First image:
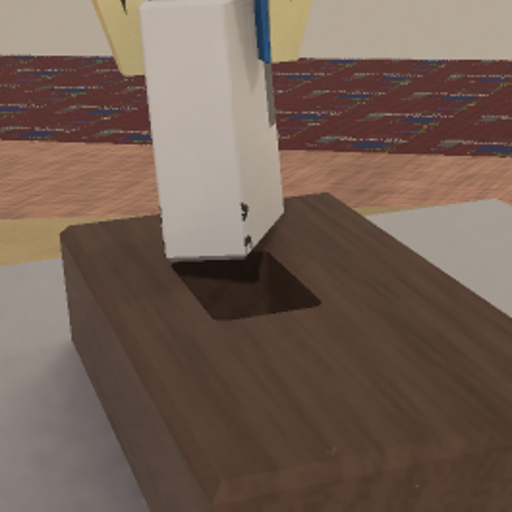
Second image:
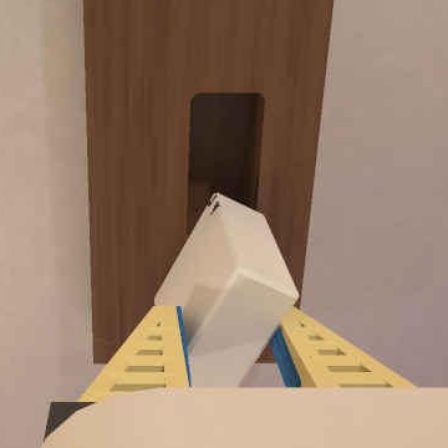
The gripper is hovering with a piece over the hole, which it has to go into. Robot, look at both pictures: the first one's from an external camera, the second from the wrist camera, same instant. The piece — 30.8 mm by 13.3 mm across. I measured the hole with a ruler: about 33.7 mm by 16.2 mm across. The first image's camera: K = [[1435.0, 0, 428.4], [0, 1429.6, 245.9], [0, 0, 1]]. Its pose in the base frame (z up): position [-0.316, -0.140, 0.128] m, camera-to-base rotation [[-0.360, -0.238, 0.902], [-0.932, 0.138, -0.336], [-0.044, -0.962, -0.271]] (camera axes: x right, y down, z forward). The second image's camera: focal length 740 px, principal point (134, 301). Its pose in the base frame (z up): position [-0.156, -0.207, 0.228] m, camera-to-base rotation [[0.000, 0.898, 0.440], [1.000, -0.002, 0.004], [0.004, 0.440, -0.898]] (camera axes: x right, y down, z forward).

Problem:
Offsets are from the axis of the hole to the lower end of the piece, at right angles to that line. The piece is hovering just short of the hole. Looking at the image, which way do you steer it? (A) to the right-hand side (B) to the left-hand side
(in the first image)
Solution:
A
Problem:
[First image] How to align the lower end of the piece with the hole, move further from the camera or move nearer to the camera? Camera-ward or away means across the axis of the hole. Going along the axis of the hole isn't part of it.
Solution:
nearer
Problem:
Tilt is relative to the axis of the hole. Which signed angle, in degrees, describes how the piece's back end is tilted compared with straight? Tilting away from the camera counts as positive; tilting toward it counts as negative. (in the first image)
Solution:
+1.9°
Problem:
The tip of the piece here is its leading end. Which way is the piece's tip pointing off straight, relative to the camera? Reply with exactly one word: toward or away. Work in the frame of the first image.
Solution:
toward
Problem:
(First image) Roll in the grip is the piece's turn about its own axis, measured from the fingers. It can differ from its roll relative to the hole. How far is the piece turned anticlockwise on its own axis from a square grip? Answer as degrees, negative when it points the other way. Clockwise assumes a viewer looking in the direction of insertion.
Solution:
-26.2
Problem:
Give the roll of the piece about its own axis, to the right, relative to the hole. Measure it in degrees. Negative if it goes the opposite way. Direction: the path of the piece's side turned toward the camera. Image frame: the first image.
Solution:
-26.2
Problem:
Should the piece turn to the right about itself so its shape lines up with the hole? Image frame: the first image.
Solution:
yes
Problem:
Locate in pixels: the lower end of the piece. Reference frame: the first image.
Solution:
(228, 237)
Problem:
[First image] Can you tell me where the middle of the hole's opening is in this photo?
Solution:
(242, 283)
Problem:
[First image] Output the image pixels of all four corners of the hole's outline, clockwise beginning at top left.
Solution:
(168, 263), (265, 249), (326, 305), (215, 322)
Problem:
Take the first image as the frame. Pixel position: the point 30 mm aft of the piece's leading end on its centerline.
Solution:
(210, 57)
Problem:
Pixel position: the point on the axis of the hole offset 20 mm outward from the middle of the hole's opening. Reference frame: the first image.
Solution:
(231, 154)
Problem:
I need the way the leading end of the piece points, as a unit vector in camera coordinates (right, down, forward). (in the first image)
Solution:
[0.06, 0.97, 0.24]
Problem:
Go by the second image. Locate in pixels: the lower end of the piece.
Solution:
(207, 257)
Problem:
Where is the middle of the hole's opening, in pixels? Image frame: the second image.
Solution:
(224, 168)
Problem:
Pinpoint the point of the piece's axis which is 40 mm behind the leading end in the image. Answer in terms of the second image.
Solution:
(227, 347)
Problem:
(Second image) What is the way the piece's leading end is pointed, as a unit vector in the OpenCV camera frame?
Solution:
[-0.01, -0.47, 0.88]
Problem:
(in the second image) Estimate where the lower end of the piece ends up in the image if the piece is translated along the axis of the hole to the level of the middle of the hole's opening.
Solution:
(206, 255)
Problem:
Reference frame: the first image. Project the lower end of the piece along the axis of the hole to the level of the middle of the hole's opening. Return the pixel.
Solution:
(229, 247)
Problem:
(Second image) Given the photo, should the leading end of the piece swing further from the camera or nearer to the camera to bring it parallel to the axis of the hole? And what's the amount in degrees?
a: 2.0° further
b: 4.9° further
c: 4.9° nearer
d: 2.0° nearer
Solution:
a
